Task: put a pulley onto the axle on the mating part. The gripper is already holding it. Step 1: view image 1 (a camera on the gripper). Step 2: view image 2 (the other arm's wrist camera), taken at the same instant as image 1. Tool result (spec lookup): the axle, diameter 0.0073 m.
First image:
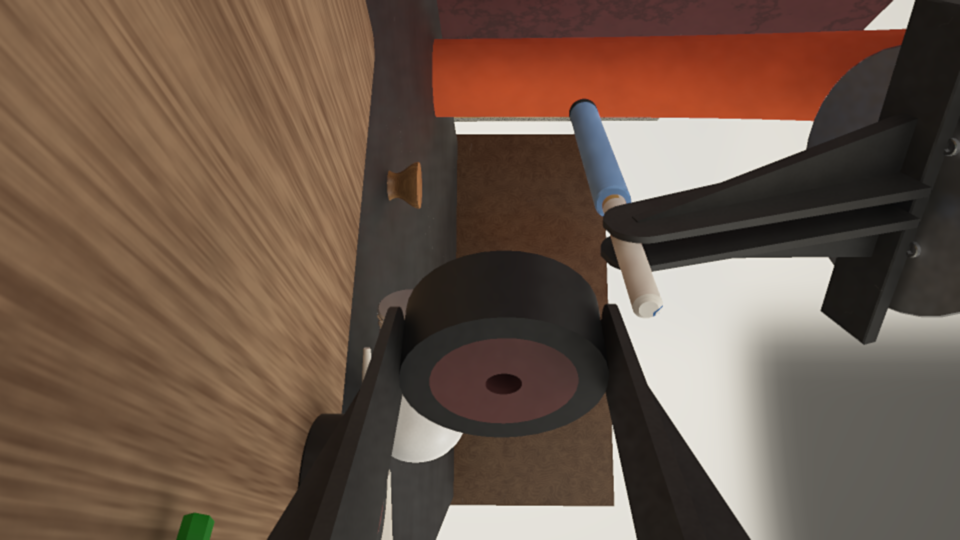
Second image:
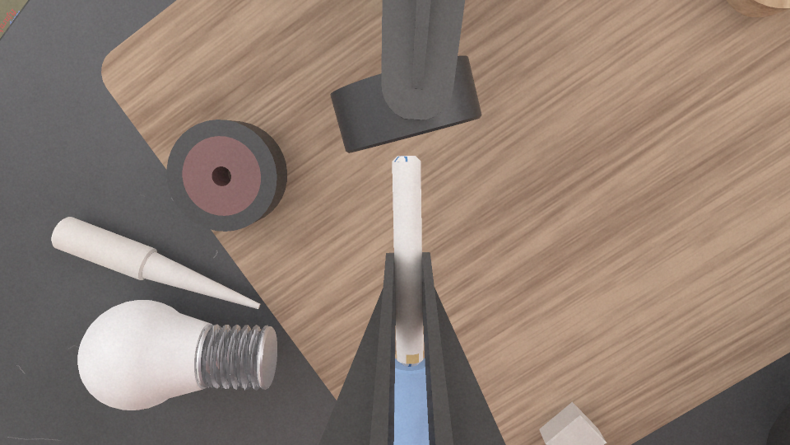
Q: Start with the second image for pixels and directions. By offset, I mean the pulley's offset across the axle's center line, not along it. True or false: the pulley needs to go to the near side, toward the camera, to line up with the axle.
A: True
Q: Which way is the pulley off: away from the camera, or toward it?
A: away
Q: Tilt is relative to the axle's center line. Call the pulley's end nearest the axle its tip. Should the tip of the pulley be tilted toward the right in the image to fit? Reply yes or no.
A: no
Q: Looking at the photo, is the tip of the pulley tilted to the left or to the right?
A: To the right.
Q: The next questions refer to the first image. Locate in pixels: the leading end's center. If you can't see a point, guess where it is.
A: (501, 316)
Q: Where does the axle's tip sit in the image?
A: (648, 309)
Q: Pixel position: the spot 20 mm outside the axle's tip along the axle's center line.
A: (667, 365)
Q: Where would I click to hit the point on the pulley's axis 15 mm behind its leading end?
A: (503, 370)
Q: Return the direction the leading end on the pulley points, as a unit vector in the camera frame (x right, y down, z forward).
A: [0.00, -0.72, 0.69]
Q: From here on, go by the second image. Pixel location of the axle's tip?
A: (406, 156)
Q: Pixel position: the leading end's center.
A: (413, 135)
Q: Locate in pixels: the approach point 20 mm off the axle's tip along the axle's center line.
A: (404, 74)
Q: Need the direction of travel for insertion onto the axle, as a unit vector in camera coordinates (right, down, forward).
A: [0.02, 0.99, 0.15]
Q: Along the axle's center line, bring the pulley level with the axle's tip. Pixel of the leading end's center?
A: (414, 152)
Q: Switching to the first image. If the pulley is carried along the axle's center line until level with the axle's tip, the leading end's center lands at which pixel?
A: (501, 303)
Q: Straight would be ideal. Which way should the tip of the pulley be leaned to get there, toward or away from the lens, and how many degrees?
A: Away from the lens, 13.4°
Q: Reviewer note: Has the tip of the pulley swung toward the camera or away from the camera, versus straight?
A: The tip has swung 13.4° toward the camera.
